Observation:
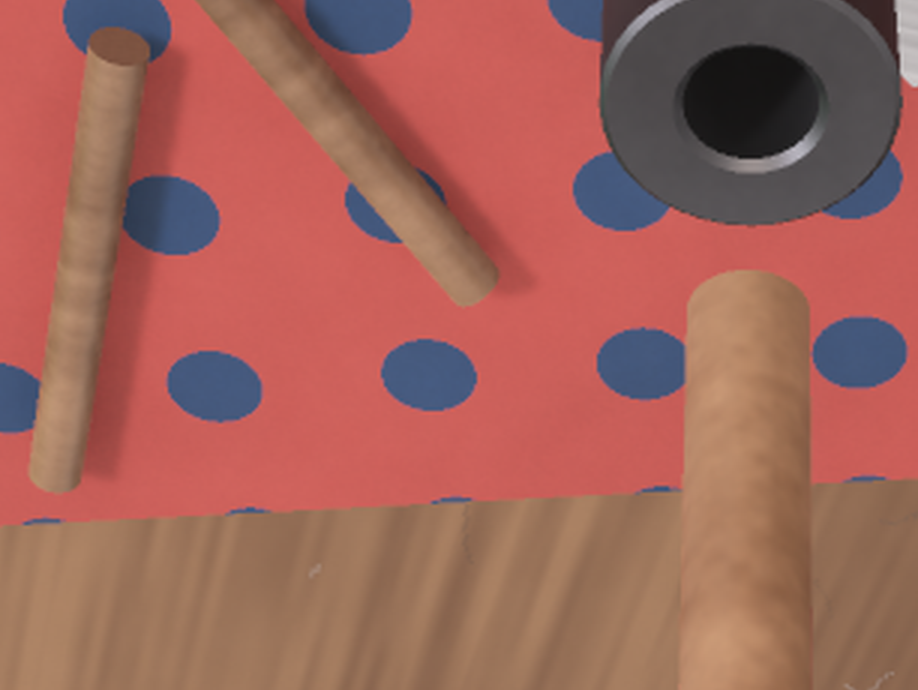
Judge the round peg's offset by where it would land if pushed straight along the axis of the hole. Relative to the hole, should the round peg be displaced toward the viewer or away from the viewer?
Toward the viewer
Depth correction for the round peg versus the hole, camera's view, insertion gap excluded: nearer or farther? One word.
nearer
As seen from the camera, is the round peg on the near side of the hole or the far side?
far
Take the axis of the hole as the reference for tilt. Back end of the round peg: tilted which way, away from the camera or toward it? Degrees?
Away from the camera, 8°
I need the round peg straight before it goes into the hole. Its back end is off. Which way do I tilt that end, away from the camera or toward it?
Toward the camera.
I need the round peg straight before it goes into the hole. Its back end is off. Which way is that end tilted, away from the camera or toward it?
Away from the camera.
